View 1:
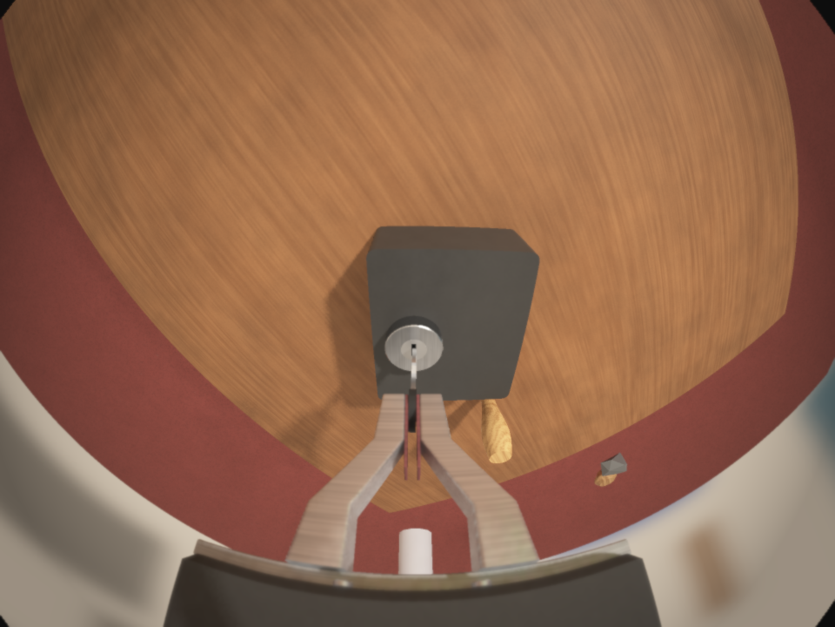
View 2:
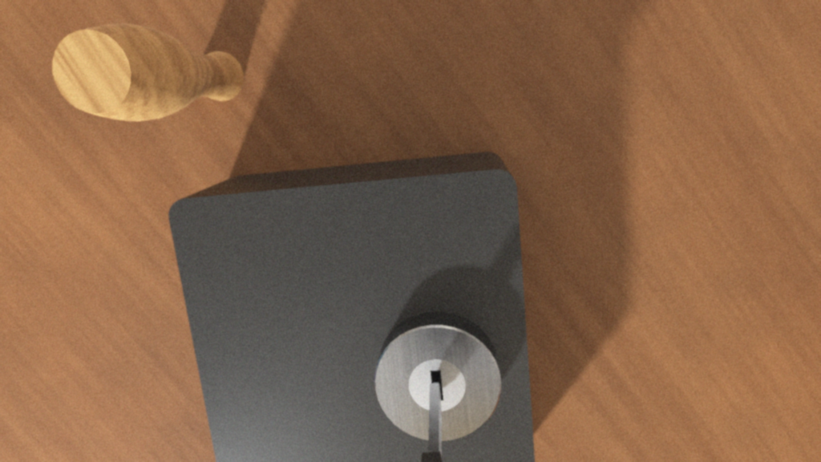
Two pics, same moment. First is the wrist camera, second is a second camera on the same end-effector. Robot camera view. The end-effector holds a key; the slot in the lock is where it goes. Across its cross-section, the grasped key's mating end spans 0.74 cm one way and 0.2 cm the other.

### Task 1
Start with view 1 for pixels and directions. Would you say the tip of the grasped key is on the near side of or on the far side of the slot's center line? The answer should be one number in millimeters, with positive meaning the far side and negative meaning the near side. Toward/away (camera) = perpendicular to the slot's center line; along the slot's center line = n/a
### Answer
-0.8

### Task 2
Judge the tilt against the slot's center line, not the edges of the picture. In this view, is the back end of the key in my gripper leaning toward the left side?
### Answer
Yes

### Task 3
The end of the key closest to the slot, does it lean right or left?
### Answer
It leans right.

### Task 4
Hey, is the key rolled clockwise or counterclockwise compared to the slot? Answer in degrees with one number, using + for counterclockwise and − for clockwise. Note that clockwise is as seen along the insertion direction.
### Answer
0

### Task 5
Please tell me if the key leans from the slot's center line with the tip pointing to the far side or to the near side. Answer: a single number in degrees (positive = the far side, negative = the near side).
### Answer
1

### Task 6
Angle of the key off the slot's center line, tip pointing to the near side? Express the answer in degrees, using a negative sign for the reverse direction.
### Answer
-1
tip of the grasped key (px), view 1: [414, 350]
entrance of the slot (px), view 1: [413, 349]
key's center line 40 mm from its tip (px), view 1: [412, 409]
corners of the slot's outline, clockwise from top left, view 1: [411, 343], [416, 343], [416, 355], [411, 355]
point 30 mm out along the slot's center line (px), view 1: [414, 391]
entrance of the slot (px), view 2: [437, 385]
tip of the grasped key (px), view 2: [435, 391]
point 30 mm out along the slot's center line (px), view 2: [432, 460]
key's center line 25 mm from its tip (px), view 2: [435, 454]
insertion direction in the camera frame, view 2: [0.07, -0.23, 0.97]
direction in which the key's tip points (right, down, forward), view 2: [0.04, -0.24, 0.97]
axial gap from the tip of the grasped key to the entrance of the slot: 1.2 mm
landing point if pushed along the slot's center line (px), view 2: [435, 388]
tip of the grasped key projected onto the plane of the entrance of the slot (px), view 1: [414, 348]
